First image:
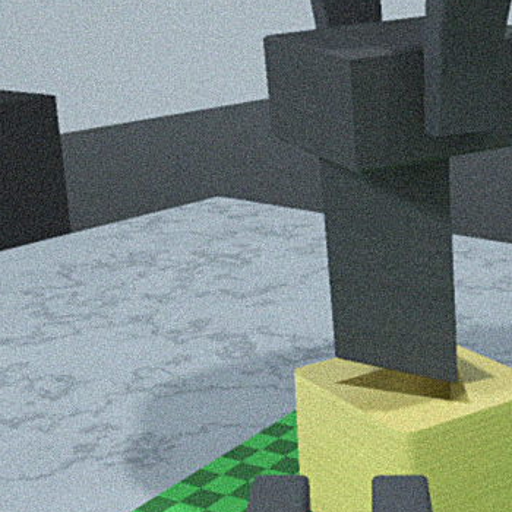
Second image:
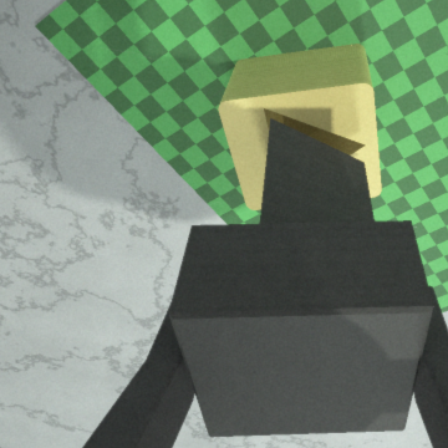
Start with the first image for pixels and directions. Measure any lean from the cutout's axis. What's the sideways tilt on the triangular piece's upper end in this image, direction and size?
Left, 2°
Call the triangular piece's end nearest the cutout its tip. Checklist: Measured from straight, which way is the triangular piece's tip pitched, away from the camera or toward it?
The tip is pitched 3° away from the camera.
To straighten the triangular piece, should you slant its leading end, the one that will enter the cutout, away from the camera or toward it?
toward
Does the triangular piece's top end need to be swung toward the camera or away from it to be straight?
The top end needs to be swung away from the camera.
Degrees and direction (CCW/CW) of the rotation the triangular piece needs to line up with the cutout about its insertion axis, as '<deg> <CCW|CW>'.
8 CCW
